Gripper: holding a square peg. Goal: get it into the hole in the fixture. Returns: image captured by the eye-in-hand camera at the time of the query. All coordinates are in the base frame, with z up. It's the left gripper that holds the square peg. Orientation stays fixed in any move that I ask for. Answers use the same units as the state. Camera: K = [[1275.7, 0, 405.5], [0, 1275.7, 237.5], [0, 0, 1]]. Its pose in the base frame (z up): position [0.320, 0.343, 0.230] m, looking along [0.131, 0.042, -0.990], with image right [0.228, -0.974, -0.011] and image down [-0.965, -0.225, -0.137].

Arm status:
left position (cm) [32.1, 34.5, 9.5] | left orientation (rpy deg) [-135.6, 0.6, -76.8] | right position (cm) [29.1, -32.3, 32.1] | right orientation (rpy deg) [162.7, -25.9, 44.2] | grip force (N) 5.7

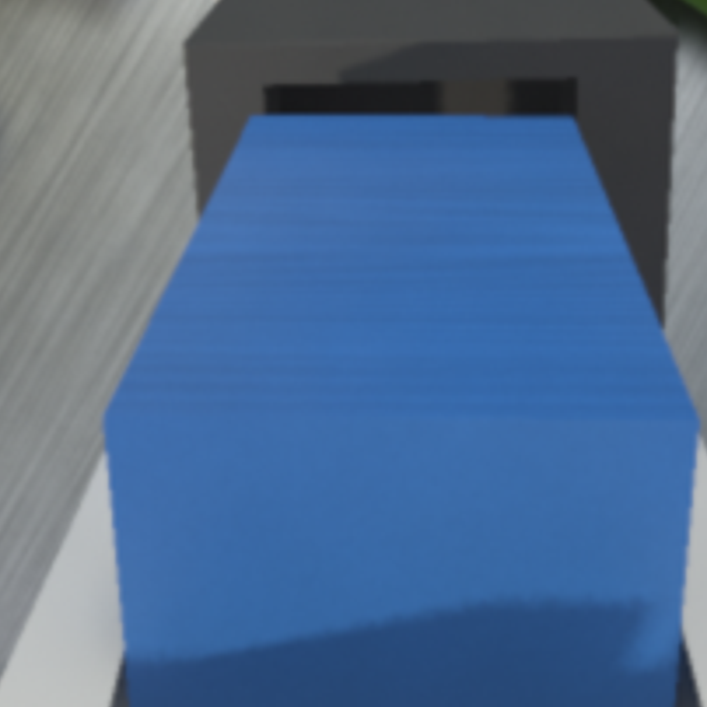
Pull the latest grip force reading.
5.7 N

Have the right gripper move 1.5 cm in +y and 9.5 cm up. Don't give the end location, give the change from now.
[0.0, 1.5, 9.5]
